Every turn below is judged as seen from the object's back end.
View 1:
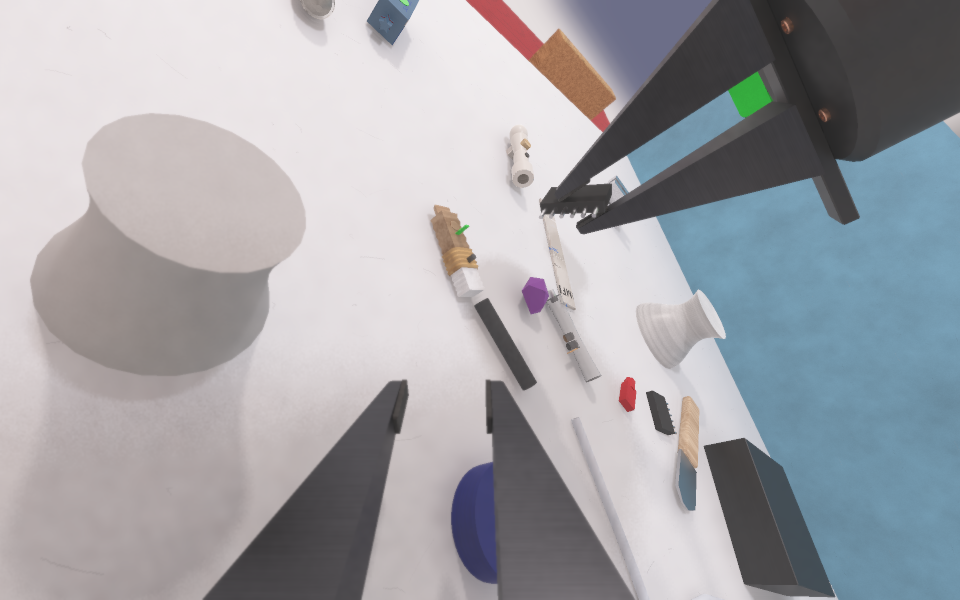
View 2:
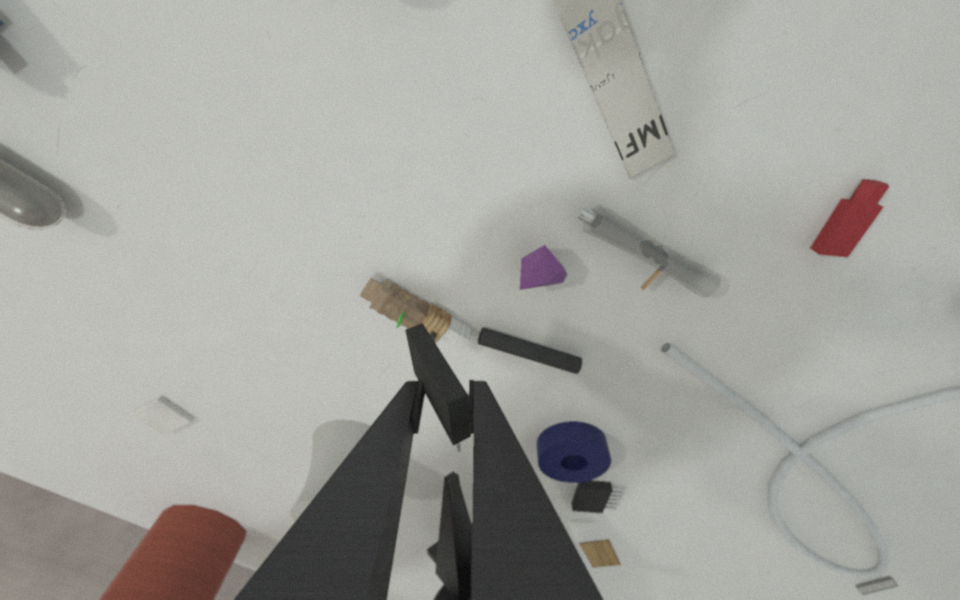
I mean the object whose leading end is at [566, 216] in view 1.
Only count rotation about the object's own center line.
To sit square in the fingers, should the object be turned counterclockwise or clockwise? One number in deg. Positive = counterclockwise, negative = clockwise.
-28
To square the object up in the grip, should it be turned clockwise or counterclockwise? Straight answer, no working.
Clockwise
